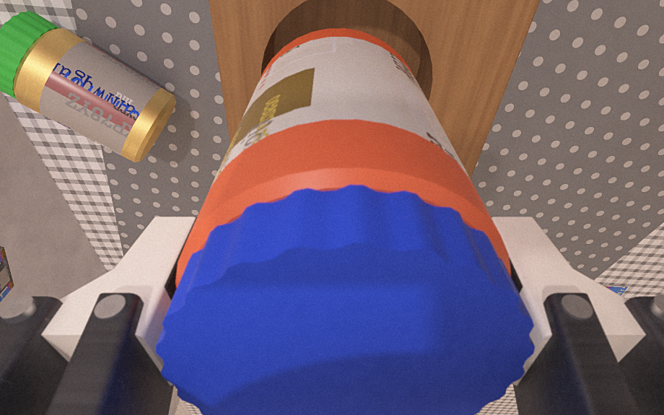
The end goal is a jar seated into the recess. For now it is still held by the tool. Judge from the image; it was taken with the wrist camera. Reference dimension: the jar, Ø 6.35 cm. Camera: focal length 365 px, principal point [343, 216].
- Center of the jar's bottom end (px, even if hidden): [337, 116]
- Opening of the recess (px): [346, 88]
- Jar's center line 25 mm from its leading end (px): [338, 147]
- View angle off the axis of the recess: 23°
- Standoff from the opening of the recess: 10.8 mm
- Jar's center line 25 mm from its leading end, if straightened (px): [335, 151]
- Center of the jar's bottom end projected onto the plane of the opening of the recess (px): [338, 104]
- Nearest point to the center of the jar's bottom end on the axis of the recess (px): [346, 100]

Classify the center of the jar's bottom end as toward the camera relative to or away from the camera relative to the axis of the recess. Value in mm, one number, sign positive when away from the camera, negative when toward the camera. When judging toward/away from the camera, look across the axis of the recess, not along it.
6.8

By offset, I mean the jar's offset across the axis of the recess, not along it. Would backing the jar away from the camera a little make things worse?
Yes

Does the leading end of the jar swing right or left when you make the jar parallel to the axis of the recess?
Right

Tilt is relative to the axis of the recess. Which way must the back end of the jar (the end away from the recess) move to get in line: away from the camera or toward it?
Away from the camera
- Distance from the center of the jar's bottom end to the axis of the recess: 7.4 mm
